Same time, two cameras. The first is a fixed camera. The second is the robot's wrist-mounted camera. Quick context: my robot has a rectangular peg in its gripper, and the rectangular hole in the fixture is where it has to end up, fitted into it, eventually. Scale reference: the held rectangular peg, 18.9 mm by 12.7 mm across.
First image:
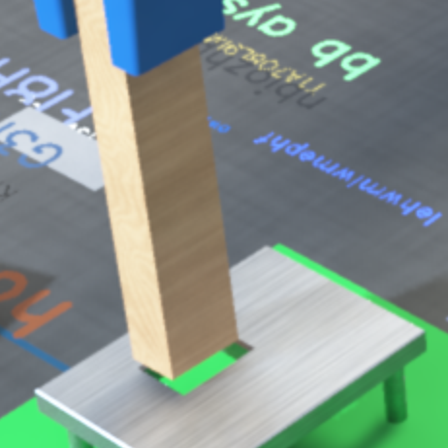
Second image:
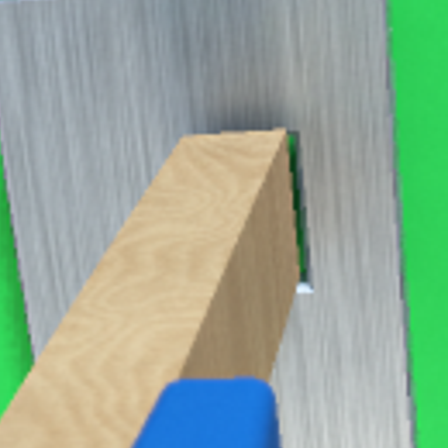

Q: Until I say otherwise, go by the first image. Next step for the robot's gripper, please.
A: Swing the rectangular peg's tail end 3 deg nearer to the camera, pivoting on its leading end. Move the rectangular peg 1.8 mm to the right and 1.2 mm further from the camera. Then guide it straight in.
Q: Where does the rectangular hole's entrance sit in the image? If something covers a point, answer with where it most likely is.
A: (196, 358)
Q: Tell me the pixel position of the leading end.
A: (186, 348)
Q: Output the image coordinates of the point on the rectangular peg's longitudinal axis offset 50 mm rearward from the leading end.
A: (156, 148)
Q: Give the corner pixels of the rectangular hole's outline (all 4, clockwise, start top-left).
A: (142, 367), (208, 325), (249, 348), (183, 392)
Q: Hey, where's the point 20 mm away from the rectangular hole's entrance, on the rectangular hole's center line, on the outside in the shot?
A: (185, 283)
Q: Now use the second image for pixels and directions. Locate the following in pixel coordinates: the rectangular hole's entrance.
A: (247, 215)
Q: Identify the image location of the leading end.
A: (241, 207)
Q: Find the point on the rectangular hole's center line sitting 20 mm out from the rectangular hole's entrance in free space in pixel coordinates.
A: (215, 269)
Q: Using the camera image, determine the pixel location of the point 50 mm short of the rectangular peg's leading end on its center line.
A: (163, 382)
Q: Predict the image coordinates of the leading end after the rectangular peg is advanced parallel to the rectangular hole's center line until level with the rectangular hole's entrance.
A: (247, 198)
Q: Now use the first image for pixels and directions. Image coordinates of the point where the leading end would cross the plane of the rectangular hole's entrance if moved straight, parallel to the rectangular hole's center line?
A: (188, 362)
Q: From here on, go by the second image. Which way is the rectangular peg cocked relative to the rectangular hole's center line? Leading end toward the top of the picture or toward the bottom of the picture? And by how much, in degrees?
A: up, 1 deg
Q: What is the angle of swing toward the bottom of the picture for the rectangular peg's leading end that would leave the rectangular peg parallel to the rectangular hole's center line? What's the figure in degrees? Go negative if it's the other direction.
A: 1
